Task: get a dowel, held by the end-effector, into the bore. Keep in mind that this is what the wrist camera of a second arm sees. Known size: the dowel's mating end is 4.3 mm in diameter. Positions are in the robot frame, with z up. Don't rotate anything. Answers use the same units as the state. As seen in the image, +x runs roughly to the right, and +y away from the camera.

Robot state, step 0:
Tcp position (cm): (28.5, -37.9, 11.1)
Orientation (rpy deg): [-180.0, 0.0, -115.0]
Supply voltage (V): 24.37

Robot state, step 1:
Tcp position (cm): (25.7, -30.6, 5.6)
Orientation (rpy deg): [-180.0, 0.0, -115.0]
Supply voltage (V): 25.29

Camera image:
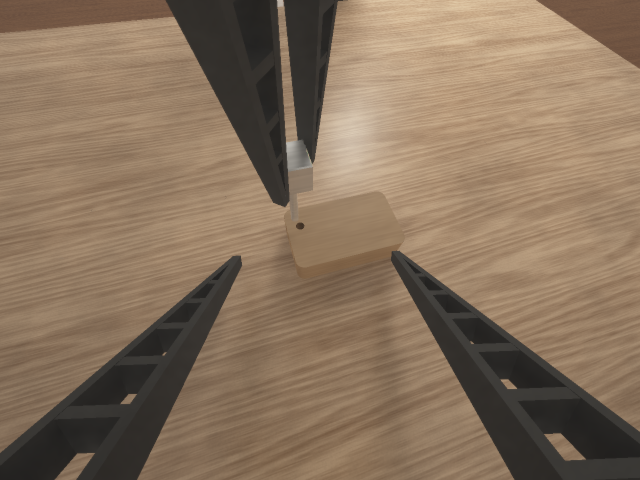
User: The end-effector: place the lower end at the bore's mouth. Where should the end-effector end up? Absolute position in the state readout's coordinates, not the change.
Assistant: (26.0, -30.7, 4.9)
